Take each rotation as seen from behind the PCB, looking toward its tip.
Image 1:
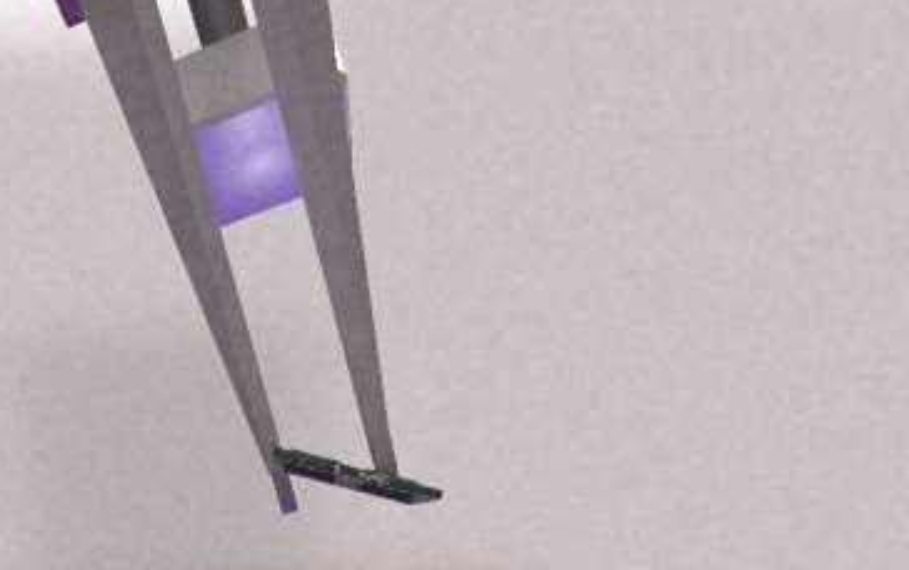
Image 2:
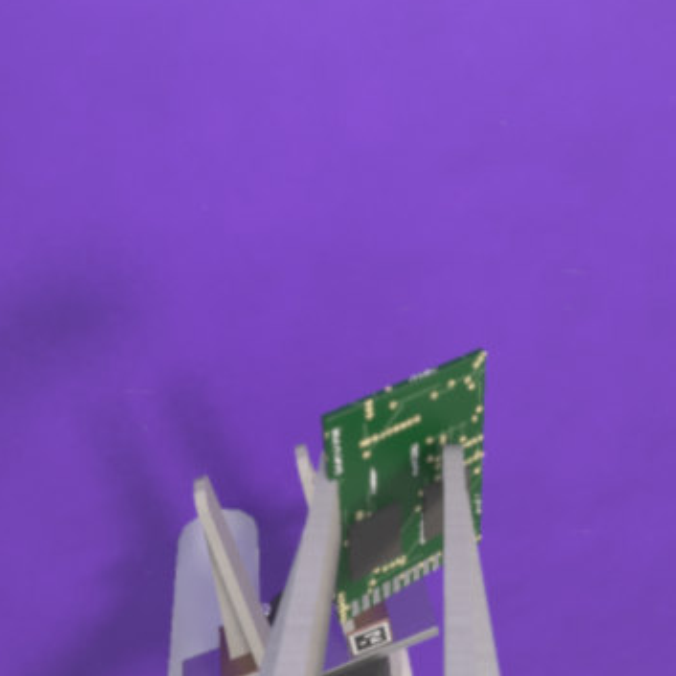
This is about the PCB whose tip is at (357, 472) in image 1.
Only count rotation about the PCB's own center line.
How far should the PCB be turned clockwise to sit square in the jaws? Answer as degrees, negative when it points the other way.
32
